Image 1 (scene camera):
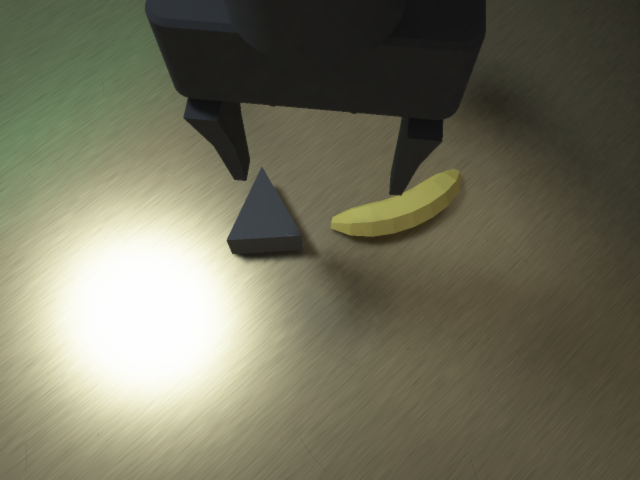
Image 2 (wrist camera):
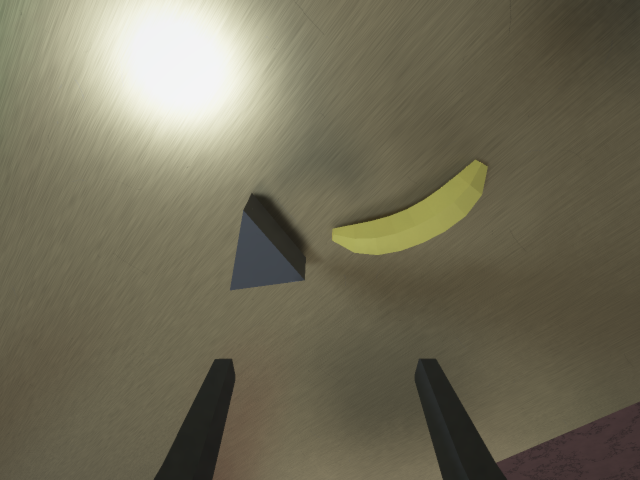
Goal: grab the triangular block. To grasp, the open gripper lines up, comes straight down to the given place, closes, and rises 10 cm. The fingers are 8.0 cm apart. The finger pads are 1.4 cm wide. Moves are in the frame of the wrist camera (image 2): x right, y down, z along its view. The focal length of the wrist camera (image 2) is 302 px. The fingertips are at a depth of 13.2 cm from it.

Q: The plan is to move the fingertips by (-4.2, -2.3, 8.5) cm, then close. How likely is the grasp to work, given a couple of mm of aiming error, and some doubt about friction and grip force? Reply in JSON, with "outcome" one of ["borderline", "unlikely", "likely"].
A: {"outcome": "borderline"}
